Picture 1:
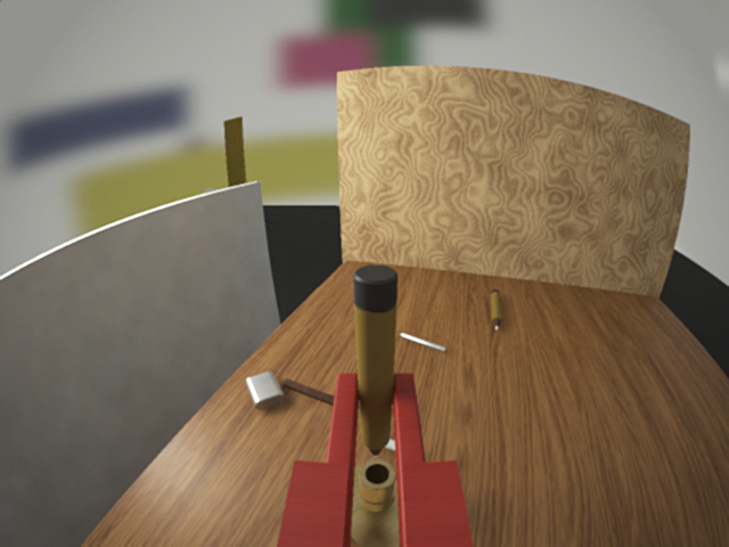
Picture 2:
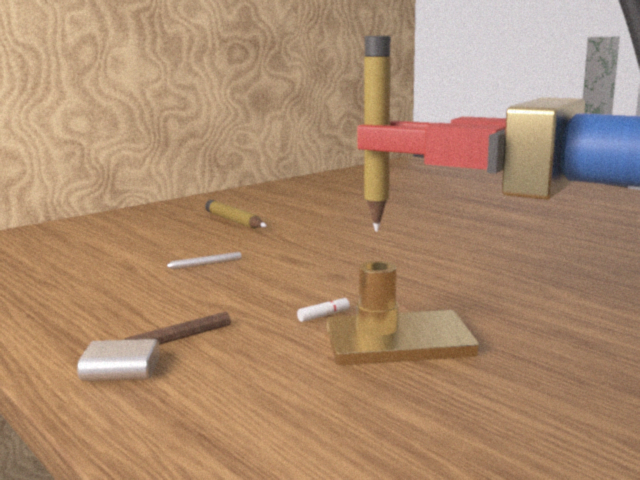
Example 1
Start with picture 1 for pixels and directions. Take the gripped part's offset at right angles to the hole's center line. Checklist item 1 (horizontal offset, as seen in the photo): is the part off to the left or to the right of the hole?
Left
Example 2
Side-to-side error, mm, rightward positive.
-1.3 mm
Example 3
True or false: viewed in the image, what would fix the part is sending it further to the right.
True
